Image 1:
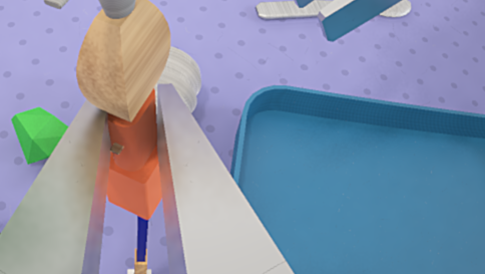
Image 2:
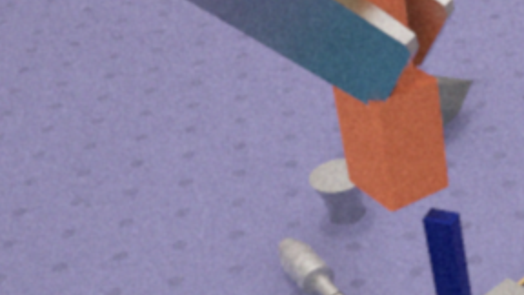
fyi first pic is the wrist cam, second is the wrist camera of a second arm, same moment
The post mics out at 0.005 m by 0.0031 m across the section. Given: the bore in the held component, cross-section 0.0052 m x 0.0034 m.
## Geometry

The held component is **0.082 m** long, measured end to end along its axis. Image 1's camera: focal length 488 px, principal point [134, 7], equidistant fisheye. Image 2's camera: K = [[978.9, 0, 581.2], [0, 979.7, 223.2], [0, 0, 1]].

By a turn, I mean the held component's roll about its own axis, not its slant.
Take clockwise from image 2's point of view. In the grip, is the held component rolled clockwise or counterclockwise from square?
clockwise
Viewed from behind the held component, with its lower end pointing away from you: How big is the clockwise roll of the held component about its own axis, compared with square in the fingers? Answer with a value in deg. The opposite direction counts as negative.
+29
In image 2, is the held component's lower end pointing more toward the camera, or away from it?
away
